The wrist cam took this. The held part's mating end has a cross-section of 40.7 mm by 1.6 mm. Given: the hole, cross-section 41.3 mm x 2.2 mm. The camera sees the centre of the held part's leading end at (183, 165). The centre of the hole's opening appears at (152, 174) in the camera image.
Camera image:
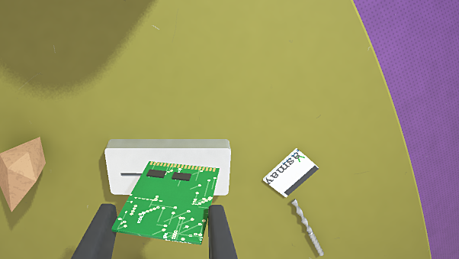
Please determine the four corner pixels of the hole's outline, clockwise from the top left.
(120, 173), (184, 173), (184, 176), (120, 175)

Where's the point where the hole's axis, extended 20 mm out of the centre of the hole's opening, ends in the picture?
(148, 193)

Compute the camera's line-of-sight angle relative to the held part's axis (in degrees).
34 degrees

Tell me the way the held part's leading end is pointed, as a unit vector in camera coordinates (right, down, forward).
[0.19, -0.46, 0.87]

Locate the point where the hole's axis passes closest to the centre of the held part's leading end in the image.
(149, 192)

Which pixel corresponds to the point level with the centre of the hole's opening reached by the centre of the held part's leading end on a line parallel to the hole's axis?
(184, 148)

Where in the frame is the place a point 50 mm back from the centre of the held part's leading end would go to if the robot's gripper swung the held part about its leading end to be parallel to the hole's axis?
(180, 225)

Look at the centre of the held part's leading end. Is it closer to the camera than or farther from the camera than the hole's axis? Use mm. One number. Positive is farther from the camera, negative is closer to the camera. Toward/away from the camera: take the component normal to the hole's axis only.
-21.9

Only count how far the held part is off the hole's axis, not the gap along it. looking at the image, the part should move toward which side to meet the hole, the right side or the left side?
the left side
